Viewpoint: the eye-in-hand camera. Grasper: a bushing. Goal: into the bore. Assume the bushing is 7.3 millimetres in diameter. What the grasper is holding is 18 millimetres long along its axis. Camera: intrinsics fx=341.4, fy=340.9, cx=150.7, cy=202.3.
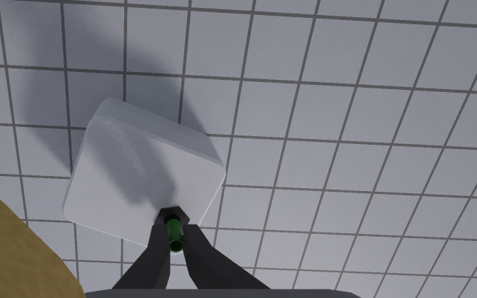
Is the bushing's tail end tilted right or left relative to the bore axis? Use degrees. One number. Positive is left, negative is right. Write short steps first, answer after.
Leading end at (173, 225)
10 mm back along its center line: (174, 236)
If it were straight, that would be at (174, 236)
The difference has a component of 0.0 px left
At about 2.17 px/mm, that's 0.0 / 2.17 = 0.0 mm
Its tail end leans asin(0.0 / 10) = 0° that way
Answer: 0
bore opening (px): (172, 222)
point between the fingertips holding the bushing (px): (175, 238)
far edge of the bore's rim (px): (172, 228)
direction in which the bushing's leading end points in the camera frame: [0.00, -0.46, 0.89]
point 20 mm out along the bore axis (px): (174, 244)
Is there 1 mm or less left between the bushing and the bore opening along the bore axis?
no
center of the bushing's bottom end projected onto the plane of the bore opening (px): (173, 221)
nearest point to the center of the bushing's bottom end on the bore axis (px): (172, 225)
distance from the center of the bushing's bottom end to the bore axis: 0.7 mm
